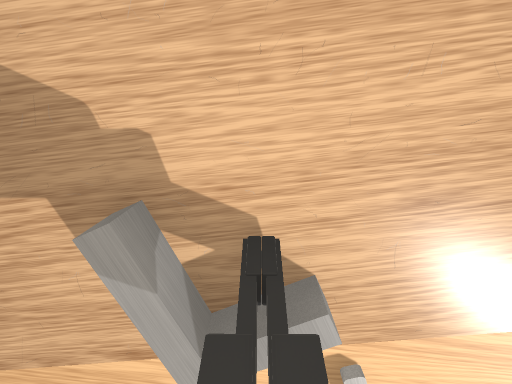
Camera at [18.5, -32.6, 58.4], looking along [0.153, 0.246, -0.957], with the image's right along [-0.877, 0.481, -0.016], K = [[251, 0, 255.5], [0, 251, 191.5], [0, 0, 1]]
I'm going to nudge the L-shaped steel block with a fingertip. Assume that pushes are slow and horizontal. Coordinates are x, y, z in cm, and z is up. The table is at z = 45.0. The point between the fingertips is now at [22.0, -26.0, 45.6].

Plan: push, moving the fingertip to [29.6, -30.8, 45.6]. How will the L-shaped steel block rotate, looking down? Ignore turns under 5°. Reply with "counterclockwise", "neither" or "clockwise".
counterclockwise

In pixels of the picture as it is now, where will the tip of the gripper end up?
[105, 242]

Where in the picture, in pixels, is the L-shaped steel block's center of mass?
[207, 309]

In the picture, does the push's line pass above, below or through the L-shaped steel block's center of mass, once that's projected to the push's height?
Above it

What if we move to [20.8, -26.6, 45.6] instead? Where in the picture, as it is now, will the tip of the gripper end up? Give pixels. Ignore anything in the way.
[275, 234]

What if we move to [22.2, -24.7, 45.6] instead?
[268, 271]

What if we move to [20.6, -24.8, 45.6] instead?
[292, 258]

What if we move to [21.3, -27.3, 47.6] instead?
[262, 245]
